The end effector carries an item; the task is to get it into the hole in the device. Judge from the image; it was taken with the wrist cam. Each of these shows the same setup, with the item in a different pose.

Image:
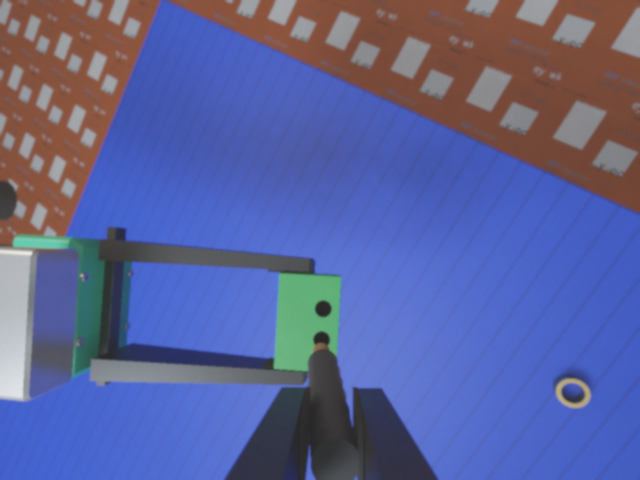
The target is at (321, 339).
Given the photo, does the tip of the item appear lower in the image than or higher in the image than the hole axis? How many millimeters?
Higher, 1.4 mm
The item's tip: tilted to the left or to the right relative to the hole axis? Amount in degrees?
Left, 4 deg
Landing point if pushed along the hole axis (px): (322, 337)
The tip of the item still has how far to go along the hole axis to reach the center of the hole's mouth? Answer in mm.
Can't tell exactly when looking along the axis: roughly 11 to 31 mm. A side view would help.

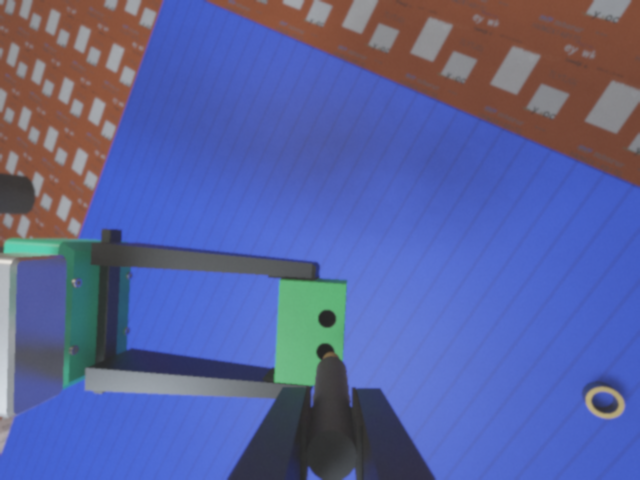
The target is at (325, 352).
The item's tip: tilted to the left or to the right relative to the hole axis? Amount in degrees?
Left, 3 deg
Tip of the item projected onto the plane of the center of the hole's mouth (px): (332, 352)
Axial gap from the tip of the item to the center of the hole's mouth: 11.3 mm

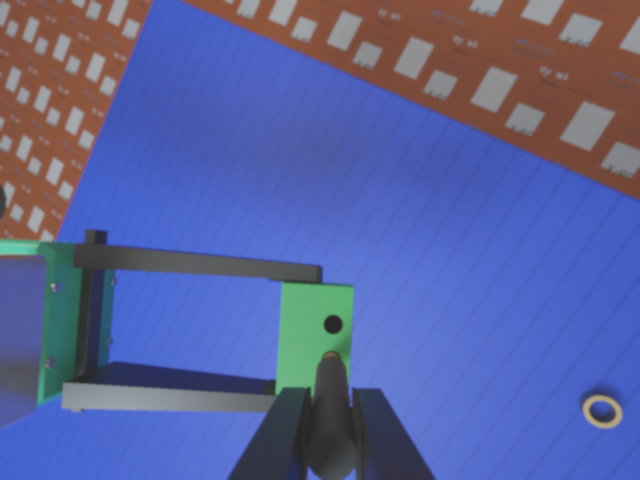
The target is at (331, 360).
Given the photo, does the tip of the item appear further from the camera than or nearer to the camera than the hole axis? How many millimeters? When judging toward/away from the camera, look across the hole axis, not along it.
0.0 mm
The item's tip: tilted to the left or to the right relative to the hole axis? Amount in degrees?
0 deg
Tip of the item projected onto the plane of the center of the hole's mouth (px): (331, 360)
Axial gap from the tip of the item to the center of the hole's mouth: 0.2 mm

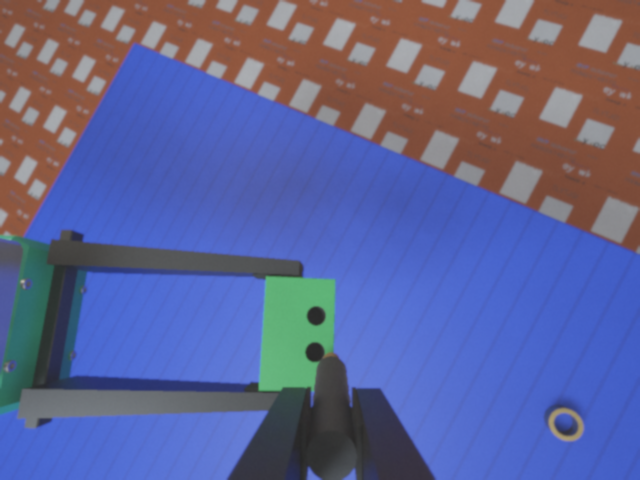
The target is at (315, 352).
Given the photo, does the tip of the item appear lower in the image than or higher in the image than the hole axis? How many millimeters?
Lower, 3.6 mm
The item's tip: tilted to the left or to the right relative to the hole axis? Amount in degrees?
Right, 6 deg
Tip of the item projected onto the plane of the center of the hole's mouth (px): (331, 360)
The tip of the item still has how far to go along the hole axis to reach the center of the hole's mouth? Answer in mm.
Can't tell exactly when looking along the axis: roughly 0 to 6 mm. A side view would help.

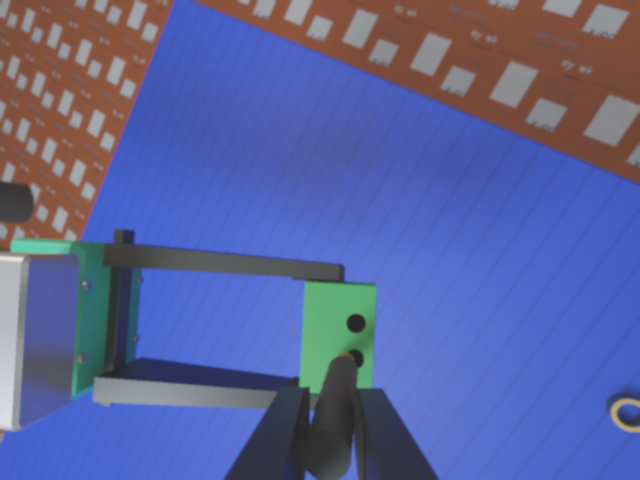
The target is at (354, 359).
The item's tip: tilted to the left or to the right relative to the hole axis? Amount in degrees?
Right, 3 deg
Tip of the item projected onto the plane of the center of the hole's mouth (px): (345, 359)
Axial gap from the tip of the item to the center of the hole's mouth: 1.5 mm
